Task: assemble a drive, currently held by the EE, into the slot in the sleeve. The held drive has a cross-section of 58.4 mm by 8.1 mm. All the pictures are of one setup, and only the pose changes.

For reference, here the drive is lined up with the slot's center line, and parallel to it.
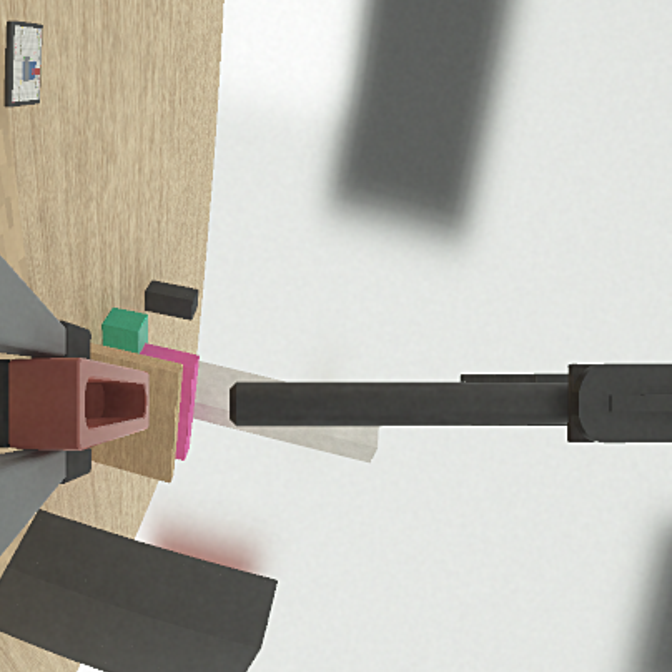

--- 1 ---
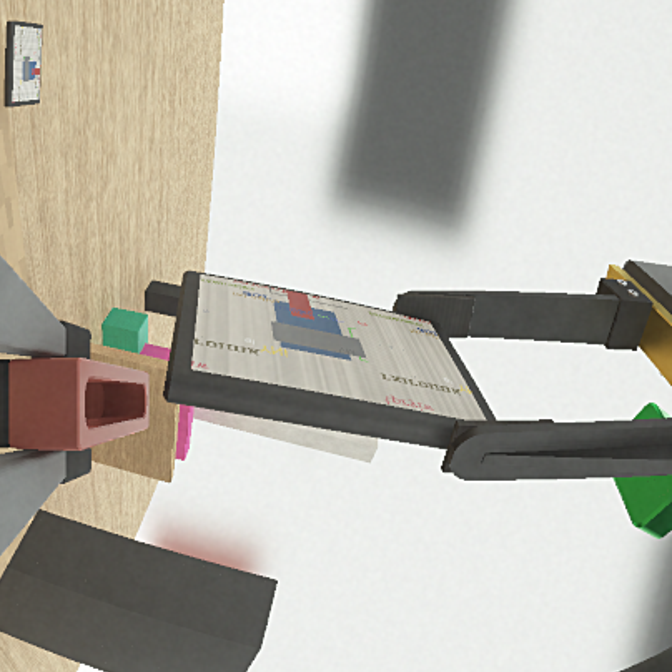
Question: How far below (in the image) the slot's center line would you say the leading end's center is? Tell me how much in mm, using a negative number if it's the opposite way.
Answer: -19

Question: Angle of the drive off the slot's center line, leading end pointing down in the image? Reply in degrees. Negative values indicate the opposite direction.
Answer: -10

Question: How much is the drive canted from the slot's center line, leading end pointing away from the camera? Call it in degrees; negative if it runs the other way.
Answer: -9

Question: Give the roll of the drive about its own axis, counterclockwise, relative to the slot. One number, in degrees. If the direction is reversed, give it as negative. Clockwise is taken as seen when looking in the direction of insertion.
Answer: +36
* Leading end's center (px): (174, 324)
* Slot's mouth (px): (122, 401)
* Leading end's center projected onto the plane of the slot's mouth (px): (131, 325)

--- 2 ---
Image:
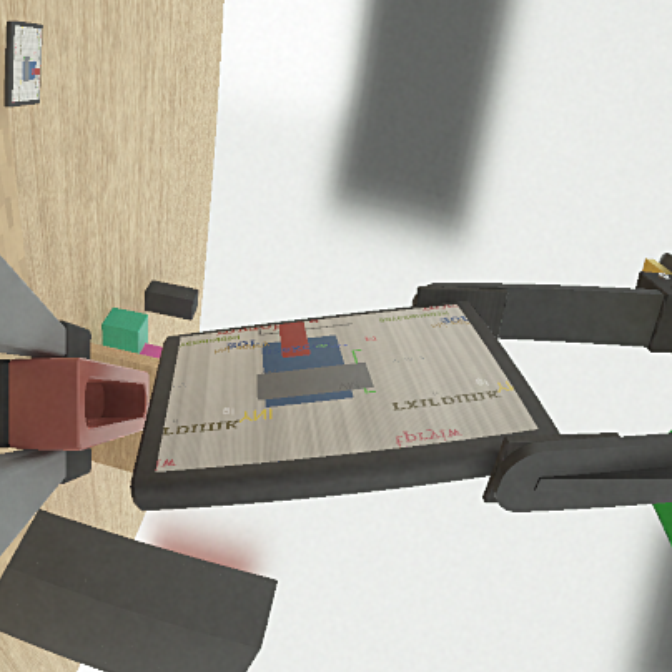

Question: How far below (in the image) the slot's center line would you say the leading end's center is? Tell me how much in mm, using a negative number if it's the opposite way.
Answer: +2

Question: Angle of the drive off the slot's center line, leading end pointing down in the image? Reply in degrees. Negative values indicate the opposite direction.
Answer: +6

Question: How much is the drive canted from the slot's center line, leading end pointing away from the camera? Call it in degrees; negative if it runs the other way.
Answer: +4

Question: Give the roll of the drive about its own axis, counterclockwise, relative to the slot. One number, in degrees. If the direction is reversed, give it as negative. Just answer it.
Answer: +36
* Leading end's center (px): (152, 410)
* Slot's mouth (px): (122, 401)
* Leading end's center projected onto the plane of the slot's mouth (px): (118, 410)

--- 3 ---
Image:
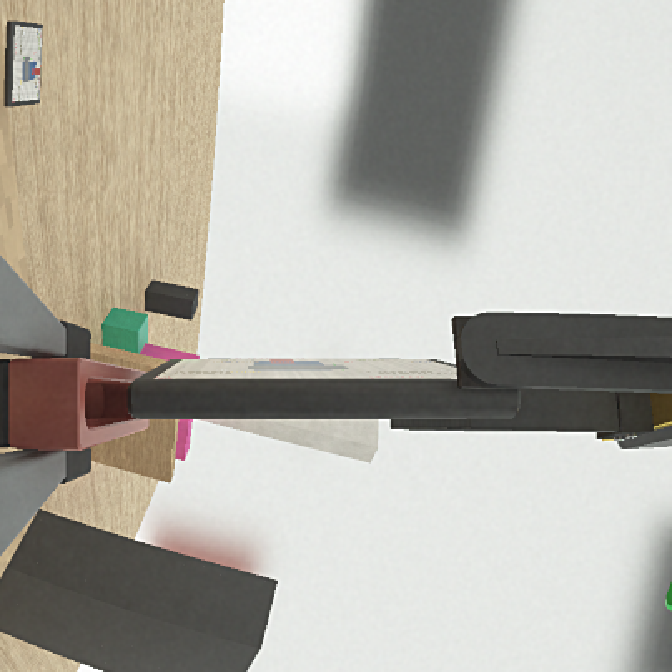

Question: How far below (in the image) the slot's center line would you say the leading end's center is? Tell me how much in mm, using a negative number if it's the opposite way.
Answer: -4

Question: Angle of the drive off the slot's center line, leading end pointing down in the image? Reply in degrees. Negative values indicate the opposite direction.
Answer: 0

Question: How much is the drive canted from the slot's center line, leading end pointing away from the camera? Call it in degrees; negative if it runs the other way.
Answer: 0

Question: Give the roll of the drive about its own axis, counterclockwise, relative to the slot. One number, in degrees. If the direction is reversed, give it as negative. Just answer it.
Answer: +8
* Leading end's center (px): (151, 383)
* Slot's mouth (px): (122, 401)
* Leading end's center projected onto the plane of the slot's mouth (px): (131, 383)

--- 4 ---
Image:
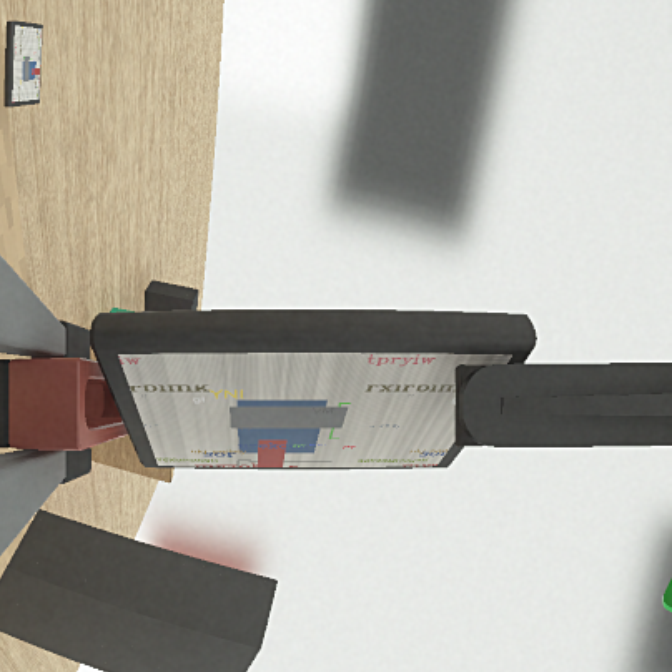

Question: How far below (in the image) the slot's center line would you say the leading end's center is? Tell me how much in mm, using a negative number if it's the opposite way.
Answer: 0

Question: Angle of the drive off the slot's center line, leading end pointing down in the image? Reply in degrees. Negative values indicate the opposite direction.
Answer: 0

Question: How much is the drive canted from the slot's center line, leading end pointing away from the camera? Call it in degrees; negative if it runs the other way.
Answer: 0

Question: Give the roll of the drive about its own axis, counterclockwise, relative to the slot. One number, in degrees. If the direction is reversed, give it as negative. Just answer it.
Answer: -31
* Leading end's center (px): (121, 403)
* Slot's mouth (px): (122, 401)
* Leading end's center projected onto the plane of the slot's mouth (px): (114, 403)

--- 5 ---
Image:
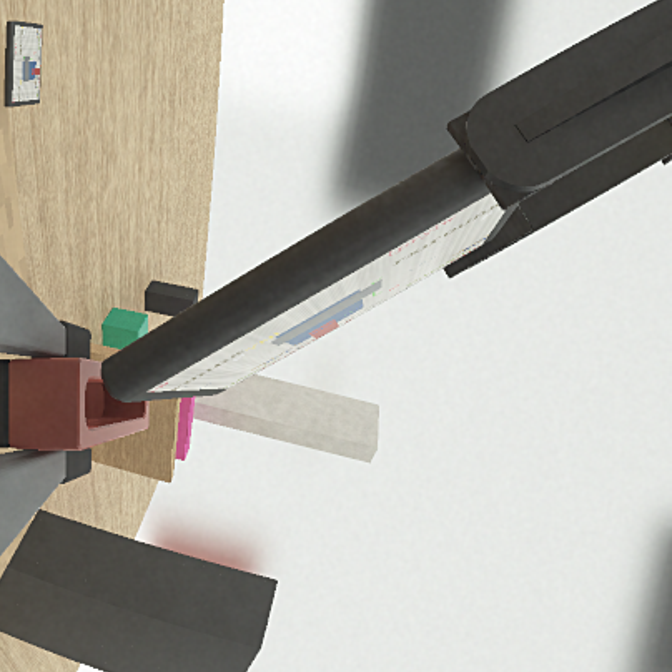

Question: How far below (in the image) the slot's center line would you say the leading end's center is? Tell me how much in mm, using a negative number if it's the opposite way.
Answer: -4

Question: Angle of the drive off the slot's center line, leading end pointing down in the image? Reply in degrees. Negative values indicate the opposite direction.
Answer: +28

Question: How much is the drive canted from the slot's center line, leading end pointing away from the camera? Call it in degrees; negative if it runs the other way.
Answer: +14

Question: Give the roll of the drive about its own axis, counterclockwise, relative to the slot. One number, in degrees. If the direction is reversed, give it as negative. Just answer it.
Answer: -2
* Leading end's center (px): (167, 383)
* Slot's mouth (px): (122, 401)
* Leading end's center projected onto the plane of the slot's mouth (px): (110, 383)

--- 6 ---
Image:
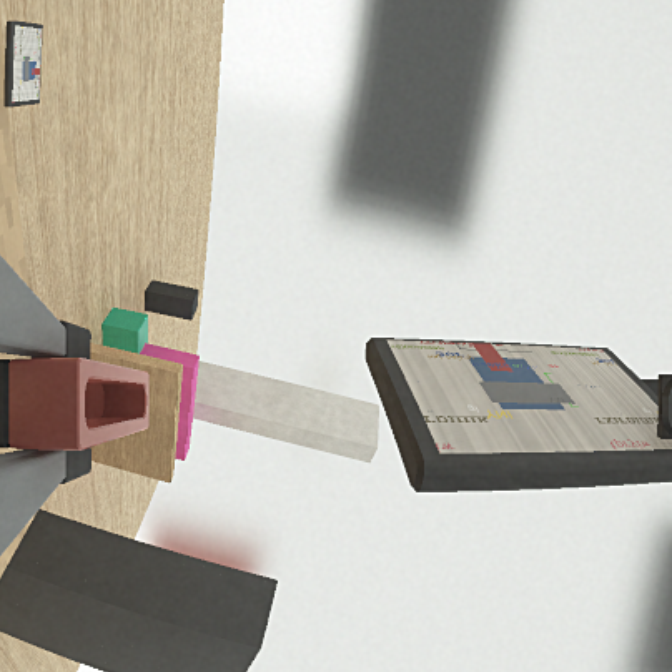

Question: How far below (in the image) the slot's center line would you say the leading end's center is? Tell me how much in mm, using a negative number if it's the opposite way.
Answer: 0

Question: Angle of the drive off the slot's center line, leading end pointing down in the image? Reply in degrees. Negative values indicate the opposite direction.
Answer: -1

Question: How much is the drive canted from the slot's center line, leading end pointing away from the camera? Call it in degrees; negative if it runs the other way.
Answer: 0

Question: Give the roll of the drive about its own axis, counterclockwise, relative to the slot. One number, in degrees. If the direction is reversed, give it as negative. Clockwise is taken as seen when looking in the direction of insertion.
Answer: +31
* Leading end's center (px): (387, 402)
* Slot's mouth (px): (122, 401)
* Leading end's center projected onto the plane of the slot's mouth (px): (122, 401)

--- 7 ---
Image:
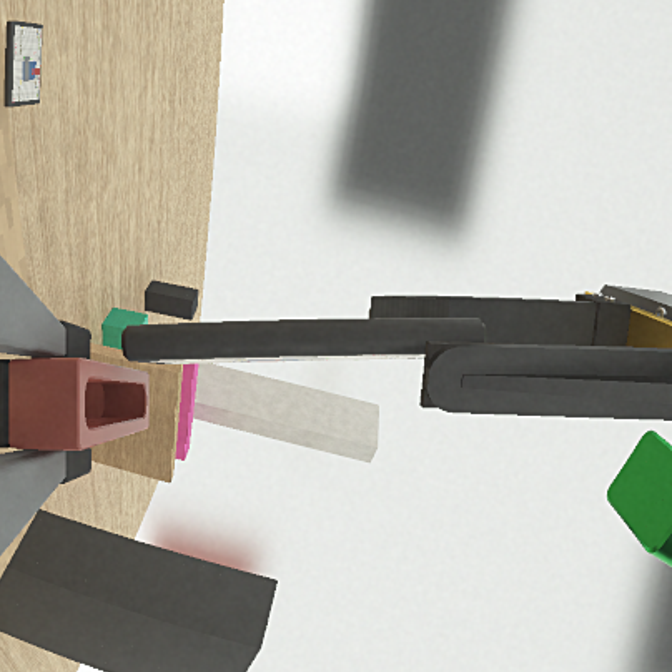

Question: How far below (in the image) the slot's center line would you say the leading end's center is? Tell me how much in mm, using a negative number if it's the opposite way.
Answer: -14

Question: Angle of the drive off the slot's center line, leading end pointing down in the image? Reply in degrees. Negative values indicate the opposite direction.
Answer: +1

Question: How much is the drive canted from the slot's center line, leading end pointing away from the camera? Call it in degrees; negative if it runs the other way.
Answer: 0

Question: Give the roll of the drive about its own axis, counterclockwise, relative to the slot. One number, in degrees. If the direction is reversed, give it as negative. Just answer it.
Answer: +2
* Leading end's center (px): (145, 348)
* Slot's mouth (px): (122, 401)
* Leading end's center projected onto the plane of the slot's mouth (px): (138, 348)
